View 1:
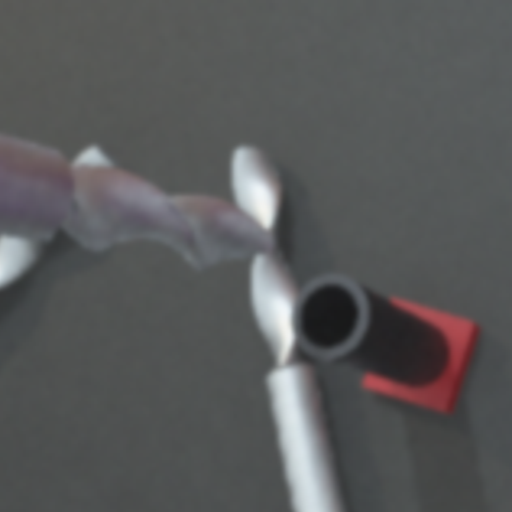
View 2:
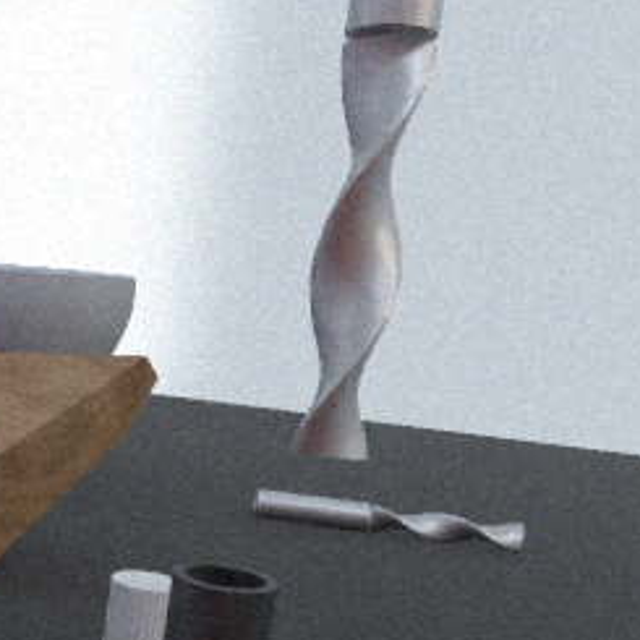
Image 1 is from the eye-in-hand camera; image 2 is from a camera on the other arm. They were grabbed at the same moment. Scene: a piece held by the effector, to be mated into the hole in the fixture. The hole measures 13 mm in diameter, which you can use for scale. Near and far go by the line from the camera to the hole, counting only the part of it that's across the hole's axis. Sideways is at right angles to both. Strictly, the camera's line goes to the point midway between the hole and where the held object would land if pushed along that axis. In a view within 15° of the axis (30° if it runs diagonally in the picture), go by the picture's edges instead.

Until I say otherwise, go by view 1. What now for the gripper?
Tilt the piece's back end 5.9 deg up in the image, pivoting on its leading end. Move the piece 5.8 mm down in the image and 11.8 mm towards the camera. Then slide it straight in.
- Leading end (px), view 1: [244, 243]
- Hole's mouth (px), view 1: [328, 316]
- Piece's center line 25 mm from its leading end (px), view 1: [172, 225]
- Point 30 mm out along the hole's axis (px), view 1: [264, 288]
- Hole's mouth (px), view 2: [225, 577]
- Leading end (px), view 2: [328, 456]
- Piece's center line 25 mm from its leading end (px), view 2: [353, 287]
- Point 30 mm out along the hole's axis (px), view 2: [253, 392]
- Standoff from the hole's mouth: 22.4 mm
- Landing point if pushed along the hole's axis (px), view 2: [304, 597]
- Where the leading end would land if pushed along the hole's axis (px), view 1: [293, 267]
